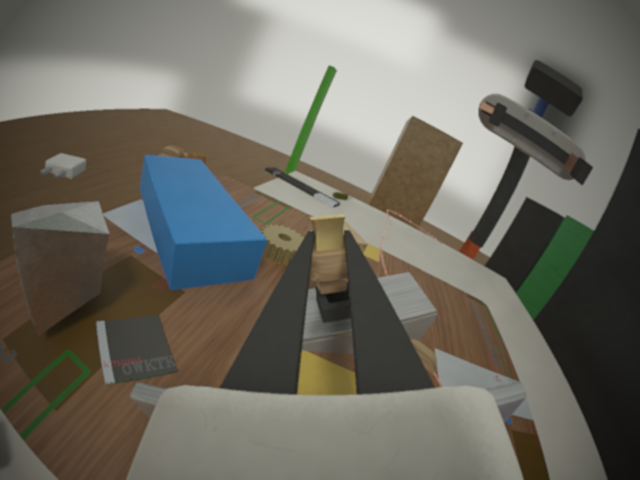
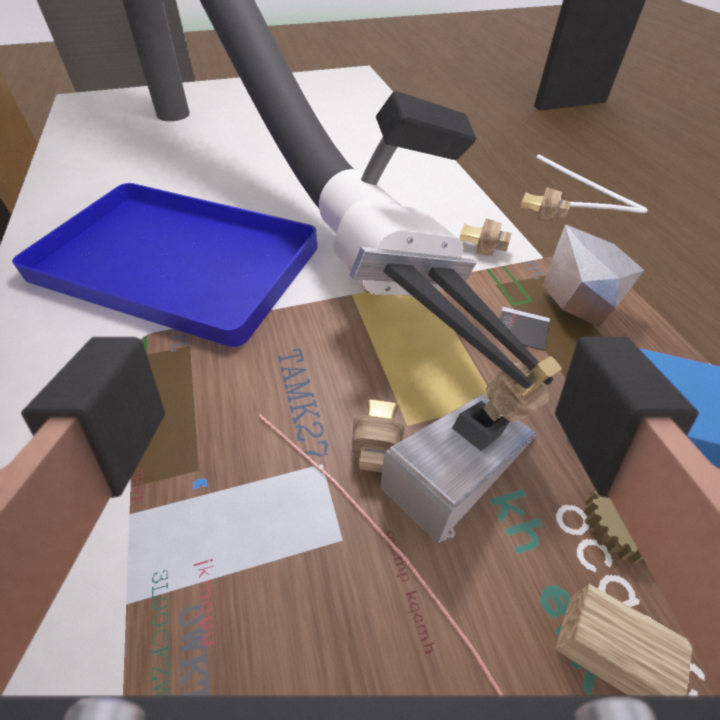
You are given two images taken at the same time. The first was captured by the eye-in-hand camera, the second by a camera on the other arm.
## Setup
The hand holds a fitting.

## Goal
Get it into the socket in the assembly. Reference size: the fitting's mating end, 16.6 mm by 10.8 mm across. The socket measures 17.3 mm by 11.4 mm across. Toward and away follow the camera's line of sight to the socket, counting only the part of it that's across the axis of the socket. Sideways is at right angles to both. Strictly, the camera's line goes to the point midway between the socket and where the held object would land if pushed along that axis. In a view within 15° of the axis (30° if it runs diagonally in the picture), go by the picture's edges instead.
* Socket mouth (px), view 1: x=340, y=294
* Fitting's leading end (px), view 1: x=332, y=289
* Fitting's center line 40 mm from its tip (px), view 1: x=328, y=226
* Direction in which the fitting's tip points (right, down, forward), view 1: [0.06, 0.96, 0.26]
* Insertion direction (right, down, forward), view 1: [0.02, 0.84, 0.54]
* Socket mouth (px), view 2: x=485, y=417
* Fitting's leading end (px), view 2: x=494, y=410
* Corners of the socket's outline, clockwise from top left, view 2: x=471, y=415, x=484, y=407, x=499, y=418, x=486, y=427
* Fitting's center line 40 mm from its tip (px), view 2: x=542, y=372
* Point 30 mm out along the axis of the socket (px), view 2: x=508, y=378
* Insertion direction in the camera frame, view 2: [-0.30, 0.81, 0.51]
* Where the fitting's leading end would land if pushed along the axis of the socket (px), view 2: x=490, y=415
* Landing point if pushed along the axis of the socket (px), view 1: x=331, y=294
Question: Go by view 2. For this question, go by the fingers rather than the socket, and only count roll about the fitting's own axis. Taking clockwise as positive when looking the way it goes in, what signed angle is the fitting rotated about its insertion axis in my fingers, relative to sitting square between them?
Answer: -13°
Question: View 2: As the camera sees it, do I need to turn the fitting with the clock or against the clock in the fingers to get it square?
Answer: with
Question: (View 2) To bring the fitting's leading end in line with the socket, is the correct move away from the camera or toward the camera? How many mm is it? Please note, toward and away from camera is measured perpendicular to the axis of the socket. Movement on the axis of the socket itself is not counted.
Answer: Toward, 4.8 mm
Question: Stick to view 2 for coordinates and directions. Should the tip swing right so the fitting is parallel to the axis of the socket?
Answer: Yes
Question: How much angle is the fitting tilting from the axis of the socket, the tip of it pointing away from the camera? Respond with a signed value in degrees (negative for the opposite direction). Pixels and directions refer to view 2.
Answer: 5
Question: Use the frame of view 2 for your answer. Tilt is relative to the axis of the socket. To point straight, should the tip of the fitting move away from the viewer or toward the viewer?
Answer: toward
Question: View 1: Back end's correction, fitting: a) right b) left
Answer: a
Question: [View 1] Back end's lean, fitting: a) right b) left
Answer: b
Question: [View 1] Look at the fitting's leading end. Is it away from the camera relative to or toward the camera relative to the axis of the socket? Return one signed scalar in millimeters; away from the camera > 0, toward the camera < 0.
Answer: -0.3
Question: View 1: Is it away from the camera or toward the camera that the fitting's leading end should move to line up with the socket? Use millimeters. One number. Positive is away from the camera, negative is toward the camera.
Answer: 0.3
